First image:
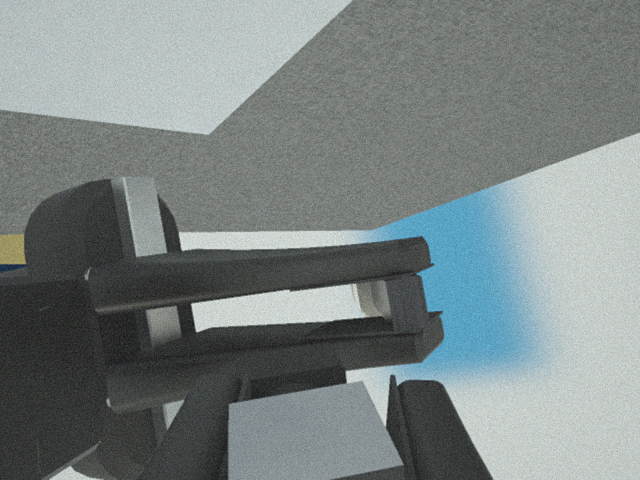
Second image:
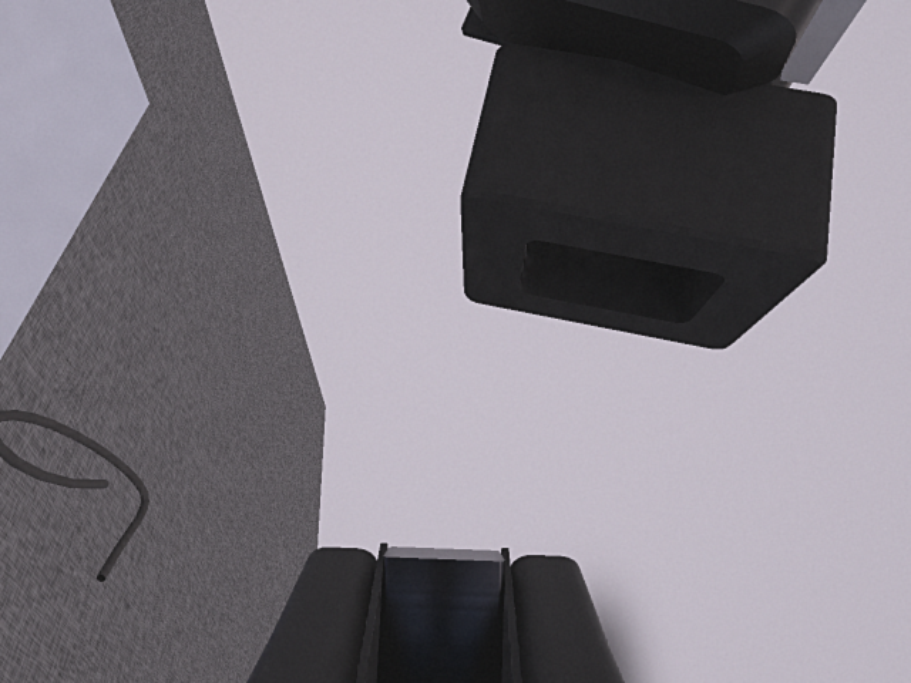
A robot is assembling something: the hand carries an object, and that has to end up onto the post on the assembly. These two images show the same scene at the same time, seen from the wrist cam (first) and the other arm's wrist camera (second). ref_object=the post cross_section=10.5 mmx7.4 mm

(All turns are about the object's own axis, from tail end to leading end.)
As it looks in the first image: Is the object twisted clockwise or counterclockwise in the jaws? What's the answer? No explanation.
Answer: Counterclockwise
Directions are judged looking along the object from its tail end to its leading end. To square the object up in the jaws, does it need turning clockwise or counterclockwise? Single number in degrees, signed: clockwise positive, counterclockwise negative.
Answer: 8
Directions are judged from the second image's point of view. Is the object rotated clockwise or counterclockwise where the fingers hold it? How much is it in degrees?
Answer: 8 deg clockwise
